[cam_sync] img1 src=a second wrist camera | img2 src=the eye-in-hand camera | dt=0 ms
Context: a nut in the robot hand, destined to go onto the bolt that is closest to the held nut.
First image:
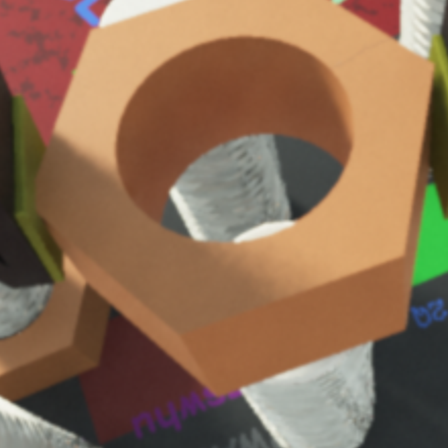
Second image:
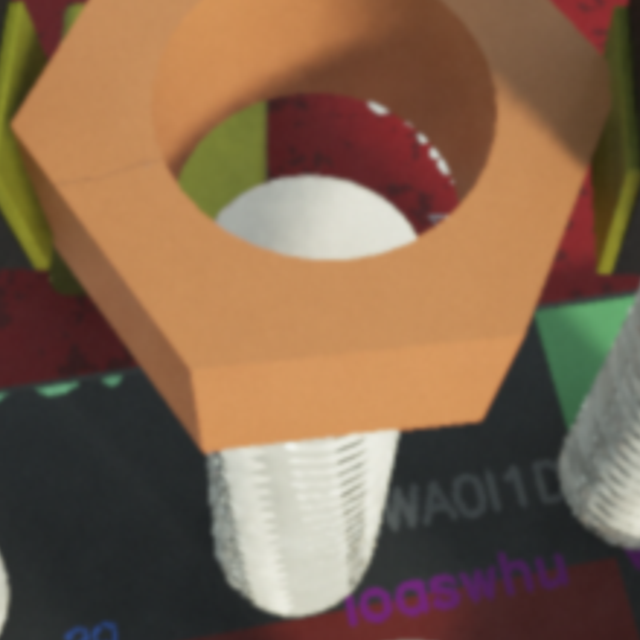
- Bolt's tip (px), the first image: (283,299)
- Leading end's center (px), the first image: (261,221)
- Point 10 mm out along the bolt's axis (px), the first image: (276,277)
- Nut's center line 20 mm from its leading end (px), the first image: (234,134)
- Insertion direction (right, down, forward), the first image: [0.07, 0.39, 0.92]
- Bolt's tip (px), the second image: (311,270)
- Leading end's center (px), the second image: (317,218)
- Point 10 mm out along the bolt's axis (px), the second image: (314,218)
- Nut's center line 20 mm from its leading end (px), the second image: (326,103)
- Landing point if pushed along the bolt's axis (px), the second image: (311,314)
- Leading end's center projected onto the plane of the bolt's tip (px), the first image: (276,267)

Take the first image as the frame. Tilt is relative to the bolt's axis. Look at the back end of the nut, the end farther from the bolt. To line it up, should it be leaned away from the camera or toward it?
Toward it

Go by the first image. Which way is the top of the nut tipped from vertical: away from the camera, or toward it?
away

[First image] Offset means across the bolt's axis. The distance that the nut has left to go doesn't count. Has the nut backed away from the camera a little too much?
Yes

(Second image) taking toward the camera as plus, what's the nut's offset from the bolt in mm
+5 mm

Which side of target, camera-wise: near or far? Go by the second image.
Near.
